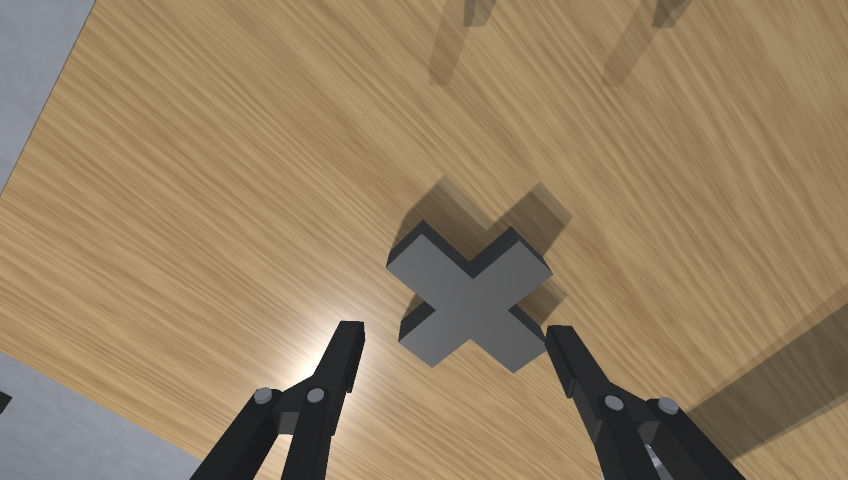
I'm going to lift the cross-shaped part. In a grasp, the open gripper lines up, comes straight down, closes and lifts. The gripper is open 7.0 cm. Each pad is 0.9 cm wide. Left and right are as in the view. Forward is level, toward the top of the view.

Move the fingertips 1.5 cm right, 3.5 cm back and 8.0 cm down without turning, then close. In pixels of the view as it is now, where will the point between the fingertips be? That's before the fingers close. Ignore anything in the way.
(469, 295)

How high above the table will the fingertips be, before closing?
0.7 cm

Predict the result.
It's held firmly, and lifts cleanly.

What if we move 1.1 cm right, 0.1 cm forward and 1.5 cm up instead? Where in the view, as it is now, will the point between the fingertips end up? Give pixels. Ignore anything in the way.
(489, 357)

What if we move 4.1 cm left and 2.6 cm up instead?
(333, 382)
